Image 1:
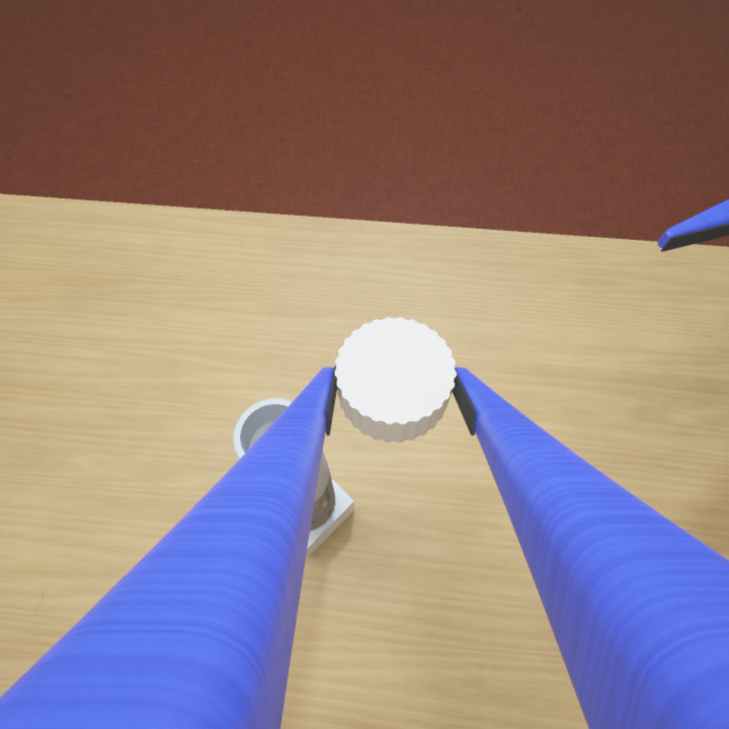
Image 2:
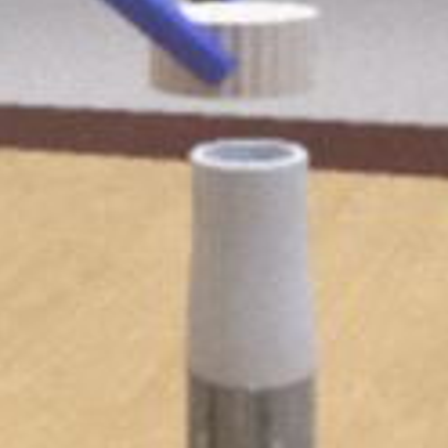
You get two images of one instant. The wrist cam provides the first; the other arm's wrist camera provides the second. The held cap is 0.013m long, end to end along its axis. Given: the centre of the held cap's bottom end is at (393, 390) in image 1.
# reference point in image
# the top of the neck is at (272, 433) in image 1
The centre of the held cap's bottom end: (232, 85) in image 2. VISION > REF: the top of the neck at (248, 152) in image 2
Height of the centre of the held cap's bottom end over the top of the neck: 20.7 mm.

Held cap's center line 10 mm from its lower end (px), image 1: (394, 373)
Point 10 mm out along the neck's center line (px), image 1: (266, 422)
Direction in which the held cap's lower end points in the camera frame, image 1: [0.02, 0.48, 0.88]
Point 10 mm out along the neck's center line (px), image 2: (247, 106)
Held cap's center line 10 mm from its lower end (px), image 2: (233, 30)
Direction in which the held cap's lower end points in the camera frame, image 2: [0.02, 0.98, 0.20]
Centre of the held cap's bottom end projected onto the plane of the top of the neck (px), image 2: (233, 196)
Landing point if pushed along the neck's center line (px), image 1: (390, 418)
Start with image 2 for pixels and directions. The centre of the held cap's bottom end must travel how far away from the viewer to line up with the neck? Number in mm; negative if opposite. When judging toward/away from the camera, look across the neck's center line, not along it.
36.4
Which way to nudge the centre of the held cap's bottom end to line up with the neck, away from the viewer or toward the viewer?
Away
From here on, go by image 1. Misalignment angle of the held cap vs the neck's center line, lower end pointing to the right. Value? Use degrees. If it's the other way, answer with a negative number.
0.5
